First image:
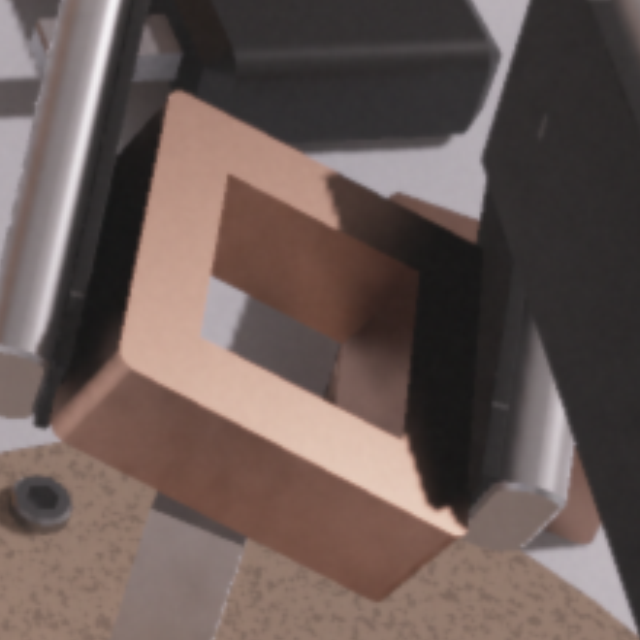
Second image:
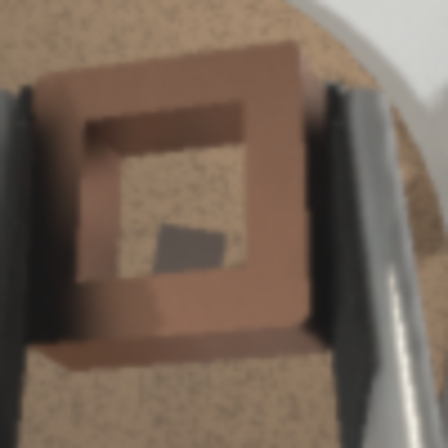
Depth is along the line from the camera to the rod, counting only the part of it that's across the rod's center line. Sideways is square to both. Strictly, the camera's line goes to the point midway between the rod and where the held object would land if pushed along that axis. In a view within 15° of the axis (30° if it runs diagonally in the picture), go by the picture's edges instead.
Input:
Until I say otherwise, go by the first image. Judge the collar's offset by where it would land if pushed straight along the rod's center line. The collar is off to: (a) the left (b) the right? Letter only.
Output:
a
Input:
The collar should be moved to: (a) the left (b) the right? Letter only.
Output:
b
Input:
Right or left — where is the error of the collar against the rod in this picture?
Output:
Left
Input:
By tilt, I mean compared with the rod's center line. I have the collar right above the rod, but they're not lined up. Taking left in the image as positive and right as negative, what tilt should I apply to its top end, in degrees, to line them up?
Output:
19°
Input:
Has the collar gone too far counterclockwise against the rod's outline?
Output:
Yes
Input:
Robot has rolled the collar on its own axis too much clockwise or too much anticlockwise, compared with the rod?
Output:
anticlockwise
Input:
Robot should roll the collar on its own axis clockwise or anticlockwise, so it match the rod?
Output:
clockwise
